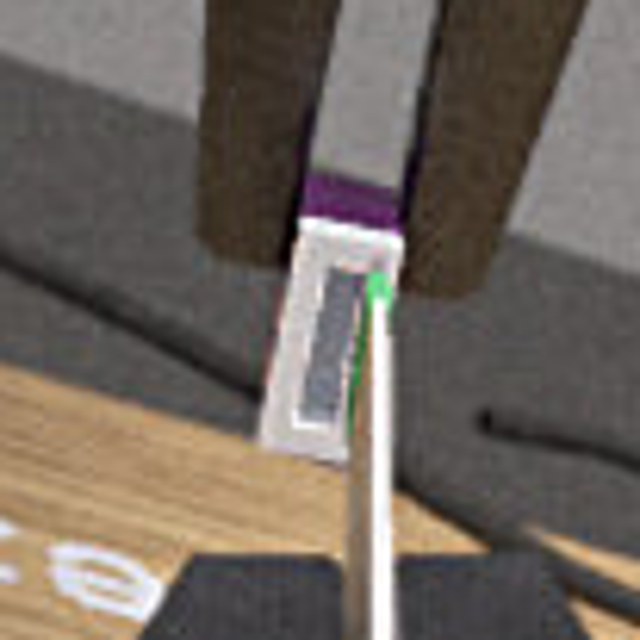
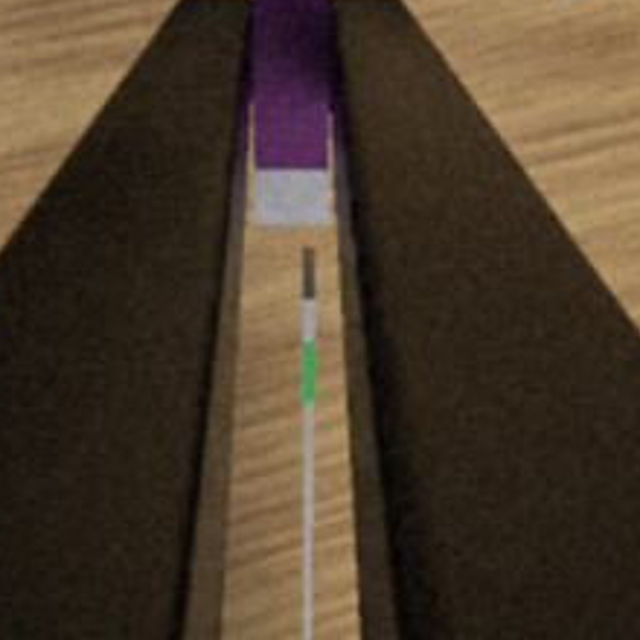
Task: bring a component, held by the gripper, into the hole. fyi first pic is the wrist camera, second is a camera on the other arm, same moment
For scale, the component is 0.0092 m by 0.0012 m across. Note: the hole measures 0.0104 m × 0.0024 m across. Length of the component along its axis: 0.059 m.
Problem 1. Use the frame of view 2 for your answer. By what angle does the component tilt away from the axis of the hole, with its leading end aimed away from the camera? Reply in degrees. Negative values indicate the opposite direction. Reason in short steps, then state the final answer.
Leading end at [309, 272]
30 mm back along its center line: [308, 563]
If it were straight, that would be at [309, 580]
The difference has a component of 15.9 px further from the camera
At about 7.6 px/mm, that's 15.9 / 7.6 = 2.1 mm
Its tail end leans asin(2.1 / 30) = 4° that way, so its leading end points nearer to the camera
Answer: -4
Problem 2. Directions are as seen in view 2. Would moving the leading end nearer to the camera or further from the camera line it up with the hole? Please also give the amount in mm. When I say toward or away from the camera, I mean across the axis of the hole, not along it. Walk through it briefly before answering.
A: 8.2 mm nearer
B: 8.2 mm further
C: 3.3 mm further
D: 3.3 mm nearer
View 2: leading end at [309, 272], hole at [290, 191]
View 1: leading end at [367, 326], hole at [329, 348]
Let g be the gap along the axis, d the offset away from view 2's camera, and s the offset to the right in view 2
s ≈ 1.8 mm
In view 2 it looks 7.3 mm out along the axis: 0.93 g - 0.38 d = 7.3
In view 1 it looks -1.4 mm out along the axis: 0.23 g + 0.96 d + 0.17 s = -1.4
Solving: g = 6.5 mm, d = -3.3 mm
Answer: C
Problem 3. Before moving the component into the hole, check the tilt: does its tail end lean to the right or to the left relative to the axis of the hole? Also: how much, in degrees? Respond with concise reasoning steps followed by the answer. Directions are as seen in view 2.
Leading end at [309, 272]
30 mm back along its center line: [308, 563]
If it were straight, that would be at [309, 580]
The difference has a component of 1.1 px to the left
At about 10.32 px/mm, that's 1.1 / 10.32 = 0.1 mm
Its tail end leans asin(0.1 / 30) = 0° that way
Answer: 0°
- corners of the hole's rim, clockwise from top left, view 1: [327, 268], [363, 275], [331, 428], [296, 421]
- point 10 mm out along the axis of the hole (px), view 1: [329, 387]
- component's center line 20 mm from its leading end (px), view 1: [366, 433]
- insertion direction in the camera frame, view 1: [-0.04, -0.10, 0.99]
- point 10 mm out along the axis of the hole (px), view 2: [290, 291]
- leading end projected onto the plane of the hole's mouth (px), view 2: [308, 205]
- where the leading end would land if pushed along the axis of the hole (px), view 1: [365, 303]
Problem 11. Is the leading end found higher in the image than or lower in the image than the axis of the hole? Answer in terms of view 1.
higher
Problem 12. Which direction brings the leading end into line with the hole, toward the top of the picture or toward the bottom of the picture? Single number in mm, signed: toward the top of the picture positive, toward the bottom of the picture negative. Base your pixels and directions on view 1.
-3.0
